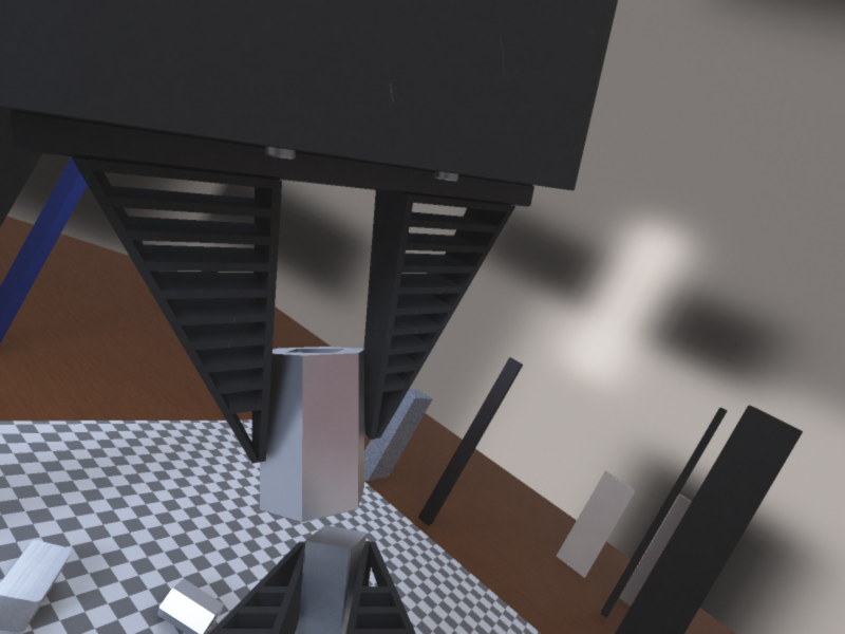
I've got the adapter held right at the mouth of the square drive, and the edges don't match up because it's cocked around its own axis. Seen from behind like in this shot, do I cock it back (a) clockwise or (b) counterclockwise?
a

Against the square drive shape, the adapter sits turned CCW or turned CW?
CCW

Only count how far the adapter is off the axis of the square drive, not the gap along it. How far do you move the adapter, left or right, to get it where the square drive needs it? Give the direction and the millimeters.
7.0 mm right

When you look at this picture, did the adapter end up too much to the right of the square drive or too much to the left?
left

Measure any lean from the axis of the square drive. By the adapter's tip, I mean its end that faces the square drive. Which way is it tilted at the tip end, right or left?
right

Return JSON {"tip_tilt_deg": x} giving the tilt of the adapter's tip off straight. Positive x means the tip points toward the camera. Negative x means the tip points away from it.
{"tip_tilt_deg": -6}
